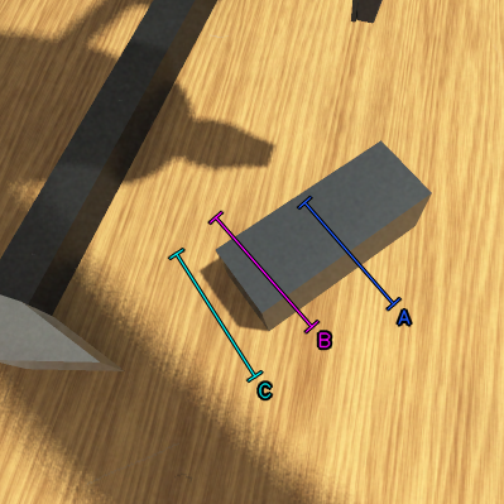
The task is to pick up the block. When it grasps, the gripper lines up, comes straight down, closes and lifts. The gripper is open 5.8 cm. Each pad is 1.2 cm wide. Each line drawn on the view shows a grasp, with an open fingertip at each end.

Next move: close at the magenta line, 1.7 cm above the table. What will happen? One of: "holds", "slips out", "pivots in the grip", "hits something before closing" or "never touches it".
holds
